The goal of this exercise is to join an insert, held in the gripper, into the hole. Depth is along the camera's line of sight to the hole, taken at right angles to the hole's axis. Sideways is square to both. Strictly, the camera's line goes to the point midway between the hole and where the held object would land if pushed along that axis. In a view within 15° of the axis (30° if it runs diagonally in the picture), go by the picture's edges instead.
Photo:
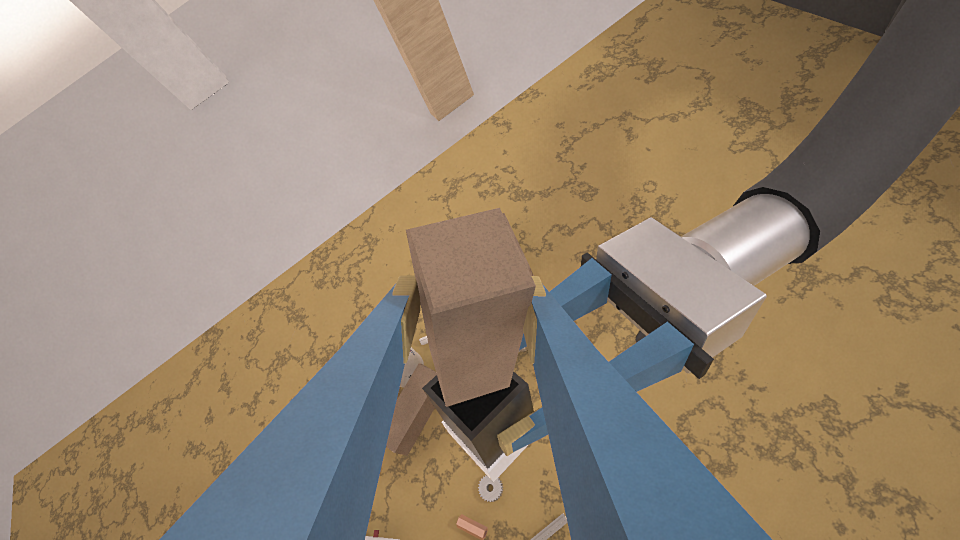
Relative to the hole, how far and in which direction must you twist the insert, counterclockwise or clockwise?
Twist it 25° counterclockwise.
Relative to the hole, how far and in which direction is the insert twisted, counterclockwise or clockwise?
It's twisted 25° clockwise.
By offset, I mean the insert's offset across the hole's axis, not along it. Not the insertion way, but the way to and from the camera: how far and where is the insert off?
5 mm too far from the camera
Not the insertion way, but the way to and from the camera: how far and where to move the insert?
5 mm closer to the camera
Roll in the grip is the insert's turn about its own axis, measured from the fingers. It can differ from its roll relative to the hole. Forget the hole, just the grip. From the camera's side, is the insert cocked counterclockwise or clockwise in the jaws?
counterclockwise
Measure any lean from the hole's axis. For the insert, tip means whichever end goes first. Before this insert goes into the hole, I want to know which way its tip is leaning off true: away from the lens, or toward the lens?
Away from the lens
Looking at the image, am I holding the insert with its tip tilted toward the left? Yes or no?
Yes
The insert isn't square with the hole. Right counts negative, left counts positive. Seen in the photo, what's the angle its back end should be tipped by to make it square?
8°
